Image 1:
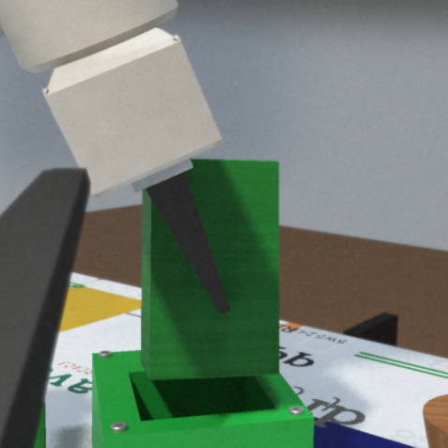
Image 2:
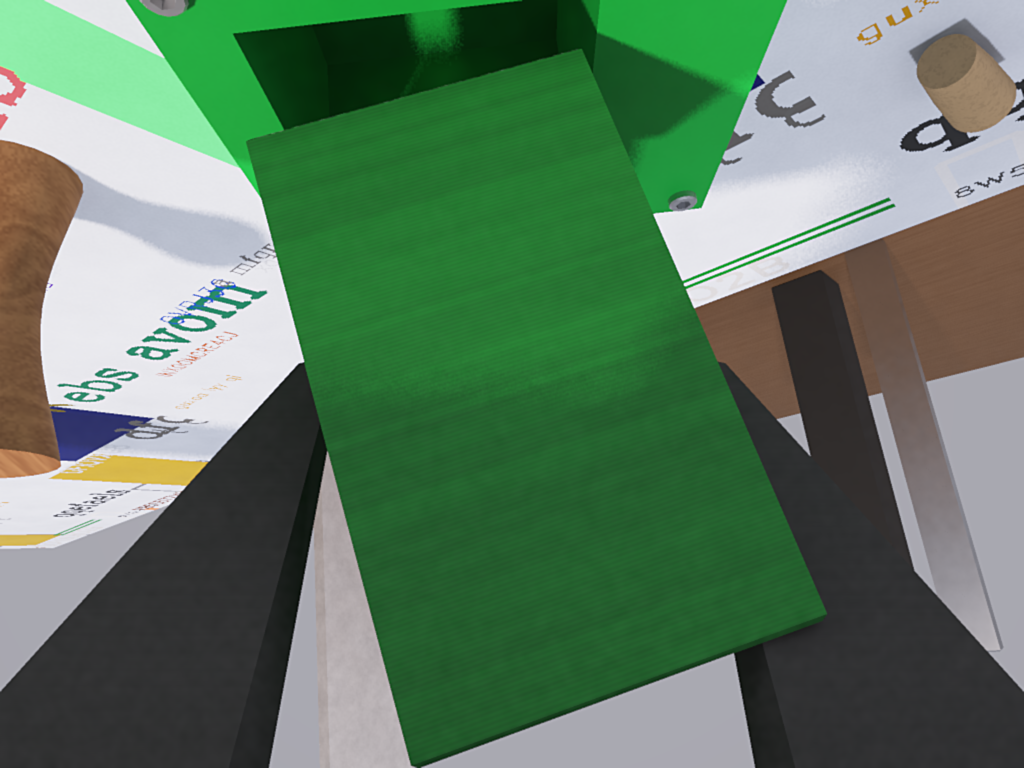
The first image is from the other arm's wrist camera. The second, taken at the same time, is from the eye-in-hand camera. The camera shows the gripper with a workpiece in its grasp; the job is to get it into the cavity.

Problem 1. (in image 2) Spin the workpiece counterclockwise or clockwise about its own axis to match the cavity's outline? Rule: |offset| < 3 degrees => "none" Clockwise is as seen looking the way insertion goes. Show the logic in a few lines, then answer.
Across its leading end, its midline runs from (299, 224) to (563, 148)
Matched to the cavity, that would run from (300, 227) to (564, 145)
So it's rolled about 2° clockwise
Answer: none
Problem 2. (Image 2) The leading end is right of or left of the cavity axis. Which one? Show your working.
Leading end at (433, 185), cavity at (440, 129)
Gap along the axis ≈ 9.4 mm
Pushed straight in, it lands at (429, 139)
Its miss has a component of 11.8 px left
Scale that way ≈ 5.72 px/mm
Offset = 11.8 / 5.72 = 2.1 mm
Answer: Left
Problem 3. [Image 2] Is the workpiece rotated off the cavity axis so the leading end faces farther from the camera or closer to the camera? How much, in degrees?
0 degrees
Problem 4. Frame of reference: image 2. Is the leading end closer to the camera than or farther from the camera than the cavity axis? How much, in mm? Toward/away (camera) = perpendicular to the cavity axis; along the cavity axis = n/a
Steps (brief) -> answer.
Image 2: leading end at (433, 185), cavity at (440, 129)
Image 1: leading end at (206, 369), cavity at (198, 389)
Let g be the gap along the axis, d the offset away from image 2's camera, and s the offset to the right in image 2
s ≈ -2.1 mm
In image 2 it looks 9.1 mm out along the axis: 0.8 g + 0.6 d + 0.01 s = 9.1
In image 1 it looks 2.9 mm across the axis (right is positive): 1.0 d - 0.1 s = 2.9
Solving: g = 9.4 mm, d = 2.7 mm
Answer: 2.7 mm farther
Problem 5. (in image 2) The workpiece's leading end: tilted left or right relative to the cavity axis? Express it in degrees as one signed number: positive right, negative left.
-12
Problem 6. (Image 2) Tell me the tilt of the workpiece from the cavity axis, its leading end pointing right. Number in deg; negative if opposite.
-12
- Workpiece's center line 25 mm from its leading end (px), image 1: (206, 306)
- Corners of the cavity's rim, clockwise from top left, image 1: (128, 372), (246, 363), (276, 408), (140, 421)
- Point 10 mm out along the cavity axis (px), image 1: (199, 366)
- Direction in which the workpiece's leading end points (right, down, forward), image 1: [0.01, 1.00, -0.08]
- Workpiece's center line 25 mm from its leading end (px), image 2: (477, 313)
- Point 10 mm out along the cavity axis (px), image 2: (445, 179)
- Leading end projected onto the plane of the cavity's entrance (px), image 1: (205, 391)
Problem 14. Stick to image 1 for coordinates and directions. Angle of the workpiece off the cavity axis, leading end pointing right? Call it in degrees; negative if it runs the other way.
1
